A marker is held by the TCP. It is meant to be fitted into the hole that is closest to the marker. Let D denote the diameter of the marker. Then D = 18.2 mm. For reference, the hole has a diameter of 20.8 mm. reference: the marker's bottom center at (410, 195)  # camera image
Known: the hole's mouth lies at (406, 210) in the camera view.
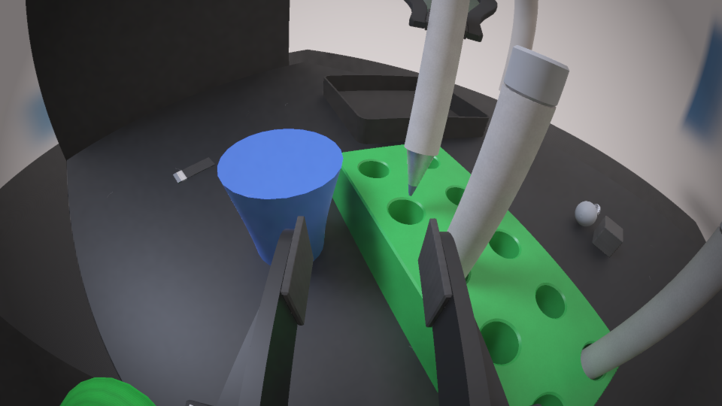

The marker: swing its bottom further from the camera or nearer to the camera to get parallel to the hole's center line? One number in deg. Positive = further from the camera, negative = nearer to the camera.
15
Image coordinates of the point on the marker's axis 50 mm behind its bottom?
(431, 105)
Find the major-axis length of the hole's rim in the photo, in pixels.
36 px
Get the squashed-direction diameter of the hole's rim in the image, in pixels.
24 px
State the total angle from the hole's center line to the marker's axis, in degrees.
15°
